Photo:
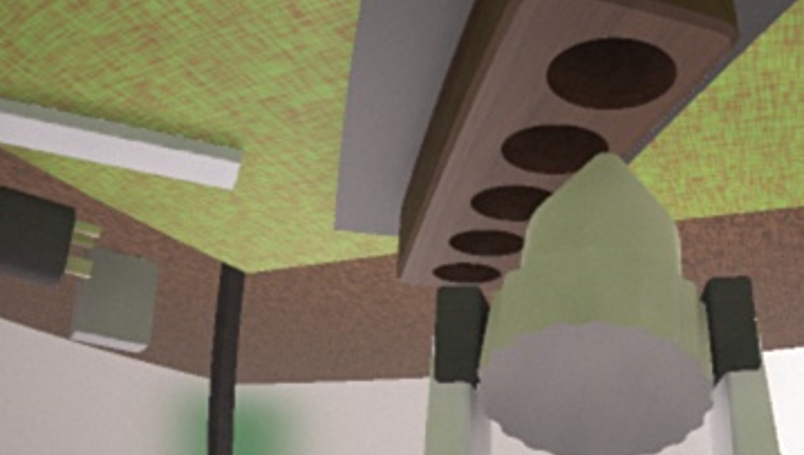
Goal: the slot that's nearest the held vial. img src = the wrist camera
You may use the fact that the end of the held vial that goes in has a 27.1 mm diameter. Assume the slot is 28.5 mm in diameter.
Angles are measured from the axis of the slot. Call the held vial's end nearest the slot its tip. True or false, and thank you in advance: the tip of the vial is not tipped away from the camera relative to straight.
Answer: False
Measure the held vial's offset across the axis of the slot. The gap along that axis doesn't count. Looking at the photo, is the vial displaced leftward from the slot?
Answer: Yes
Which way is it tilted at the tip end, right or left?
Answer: right
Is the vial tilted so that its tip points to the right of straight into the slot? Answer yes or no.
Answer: yes
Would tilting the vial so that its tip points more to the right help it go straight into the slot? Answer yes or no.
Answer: no
